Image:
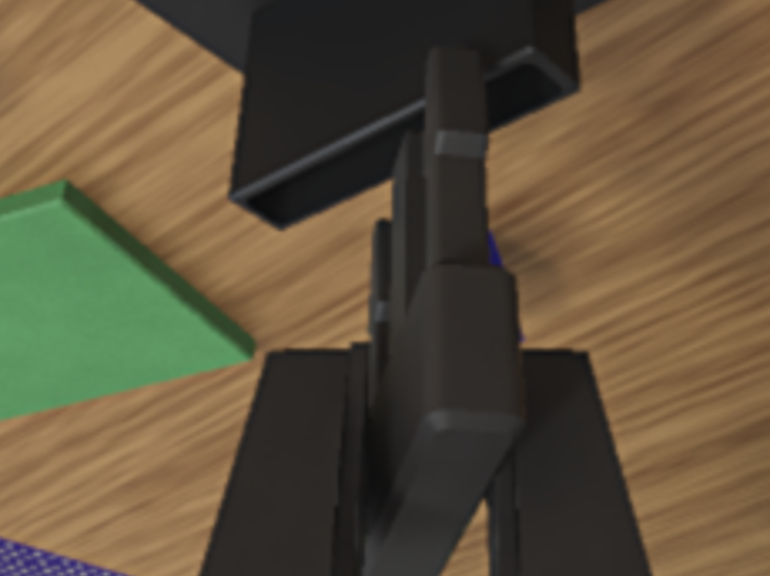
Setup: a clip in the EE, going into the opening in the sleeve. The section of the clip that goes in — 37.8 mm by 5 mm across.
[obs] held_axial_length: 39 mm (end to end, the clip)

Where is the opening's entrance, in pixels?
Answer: (396, 149)
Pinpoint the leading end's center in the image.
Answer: (422, 150)
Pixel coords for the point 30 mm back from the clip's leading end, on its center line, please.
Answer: (423, 427)
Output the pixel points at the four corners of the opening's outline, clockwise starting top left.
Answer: (240, 201), (529, 59), (567, 91), (280, 226)
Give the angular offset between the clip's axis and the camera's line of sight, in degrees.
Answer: 54°
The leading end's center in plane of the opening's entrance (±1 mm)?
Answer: yes
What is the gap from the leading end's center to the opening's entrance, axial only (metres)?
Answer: 0.000 m
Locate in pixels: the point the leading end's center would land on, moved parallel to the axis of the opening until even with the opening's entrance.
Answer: (422, 148)
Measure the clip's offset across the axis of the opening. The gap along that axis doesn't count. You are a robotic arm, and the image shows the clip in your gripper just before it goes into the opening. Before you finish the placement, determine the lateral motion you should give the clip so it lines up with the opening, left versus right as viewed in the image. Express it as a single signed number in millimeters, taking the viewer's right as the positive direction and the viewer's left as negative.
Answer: -3 mm
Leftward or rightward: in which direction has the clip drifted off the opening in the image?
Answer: Rightward
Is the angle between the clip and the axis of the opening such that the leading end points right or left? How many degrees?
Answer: left, 1°
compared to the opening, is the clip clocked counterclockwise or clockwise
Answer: counterclockwise
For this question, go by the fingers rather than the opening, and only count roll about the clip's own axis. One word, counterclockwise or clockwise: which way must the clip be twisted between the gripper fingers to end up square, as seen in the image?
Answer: counterclockwise
